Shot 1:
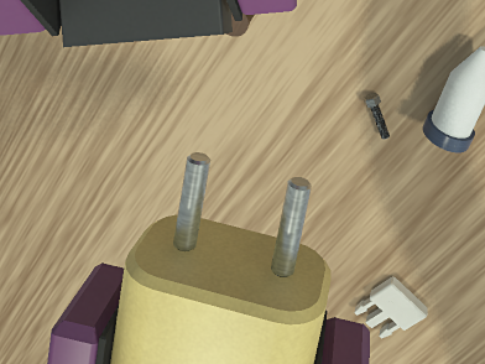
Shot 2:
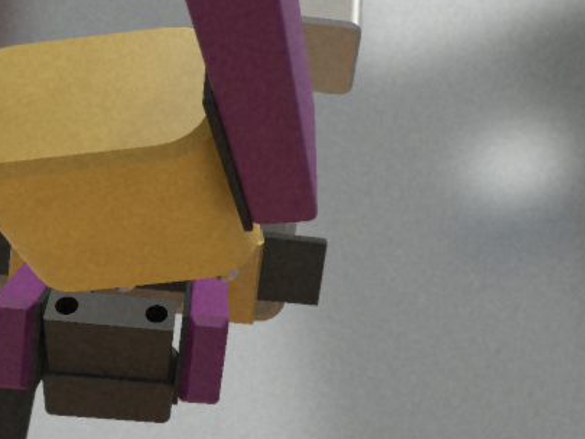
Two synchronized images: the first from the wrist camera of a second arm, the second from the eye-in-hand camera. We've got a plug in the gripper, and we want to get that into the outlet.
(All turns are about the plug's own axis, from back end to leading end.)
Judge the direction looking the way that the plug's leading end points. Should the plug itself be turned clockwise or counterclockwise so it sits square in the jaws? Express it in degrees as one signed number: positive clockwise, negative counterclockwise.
3
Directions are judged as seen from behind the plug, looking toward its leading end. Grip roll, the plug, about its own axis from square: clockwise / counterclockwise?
Counterclockwise
